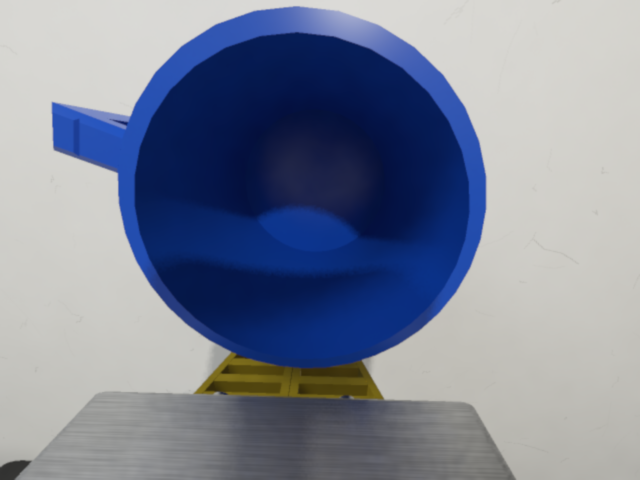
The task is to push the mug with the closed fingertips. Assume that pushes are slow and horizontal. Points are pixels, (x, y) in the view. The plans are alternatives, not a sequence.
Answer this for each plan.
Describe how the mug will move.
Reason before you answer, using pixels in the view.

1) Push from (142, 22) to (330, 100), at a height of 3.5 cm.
Center of mass: (298, 193)
Looking along the push, its line passes 3.6 cm left of the center of mass.
Pushing on the left turns it clockwise.
Answer: It slides, and turns clockwise by about 15° (seen from above).

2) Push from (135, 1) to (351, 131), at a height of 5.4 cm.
Center of mass: (298, 193)
Looking along the push, its line passes 2.8 cm left of the center of mass.
Pushing on the left turns it clockwise.
Answer: It slides, and turns clockwise by about 35° (seen from above).

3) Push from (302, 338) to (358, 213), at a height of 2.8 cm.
Center of mass: (298, 193)
Looking along the push, its line passes 2.8 cm right of the center of mass.
Pushing on the right turns it counterclockwise.
Answer: It slides, and turns counterclockwise by about 20° (seen from above).

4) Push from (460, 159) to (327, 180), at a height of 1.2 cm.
Center of mass: (298, 193)
Looking along the push, its line passes 0.1 cm right of the center of mass.
That leaves almost no lever to turn it.
Answer: It slides along with almost no turn.

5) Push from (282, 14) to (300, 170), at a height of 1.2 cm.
Center of mass: (298, 193)
The line of the push goes through the center of mass.
That leaves almost no lever to turn it.
Answer: It slides along with almost no turn.

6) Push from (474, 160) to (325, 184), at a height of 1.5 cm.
Center of mass: (298, 193)
Looking along the push, its line passes 0.1 cm left of the center of mass.
That leaves almost no lever to turn it.
Answer: It slides along with almost no turn.
